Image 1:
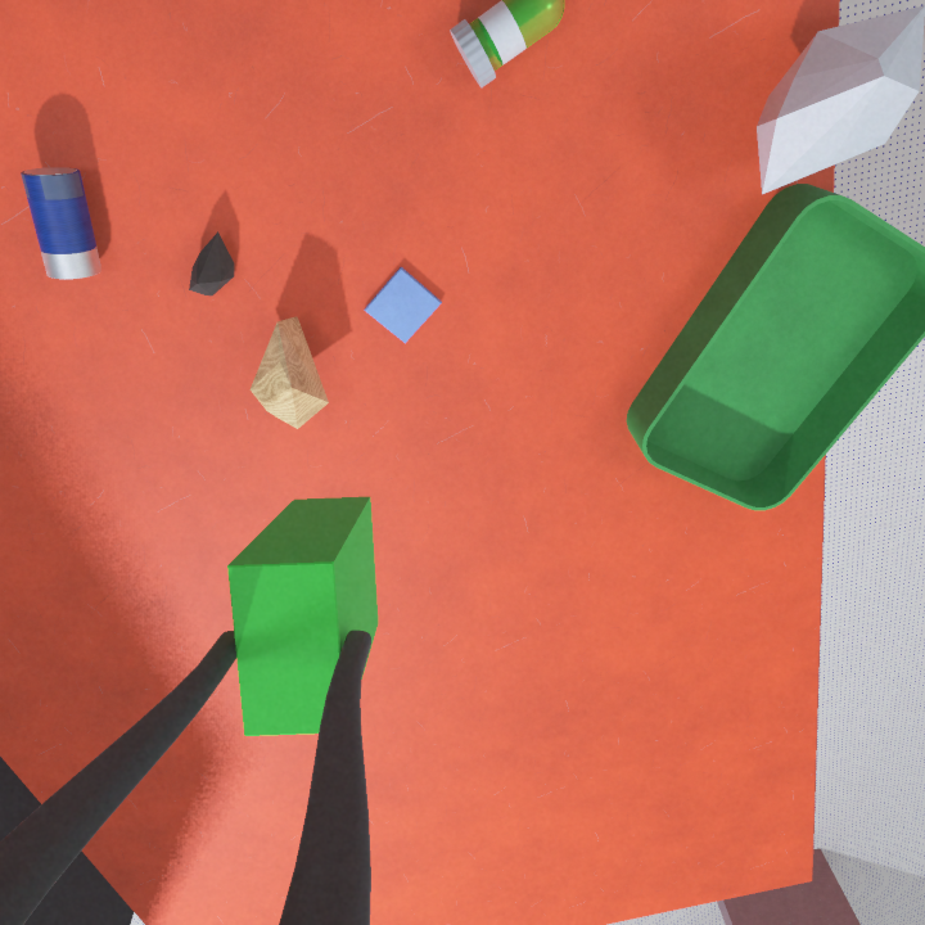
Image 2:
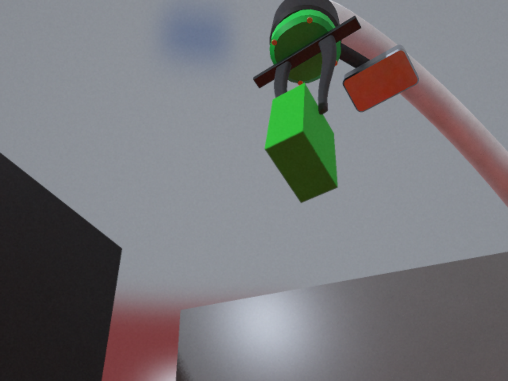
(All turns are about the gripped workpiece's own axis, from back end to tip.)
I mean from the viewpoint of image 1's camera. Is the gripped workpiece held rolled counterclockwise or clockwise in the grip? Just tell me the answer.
Counterclockwise

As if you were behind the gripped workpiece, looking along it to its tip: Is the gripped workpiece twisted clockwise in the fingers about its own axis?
No

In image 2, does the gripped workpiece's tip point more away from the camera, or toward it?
Toward

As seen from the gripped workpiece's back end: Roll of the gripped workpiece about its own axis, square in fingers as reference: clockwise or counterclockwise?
Counterclockwise

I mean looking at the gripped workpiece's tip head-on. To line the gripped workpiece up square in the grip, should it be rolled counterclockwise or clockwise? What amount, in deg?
2.2° counterclockwise

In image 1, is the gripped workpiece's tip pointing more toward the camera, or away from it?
Away
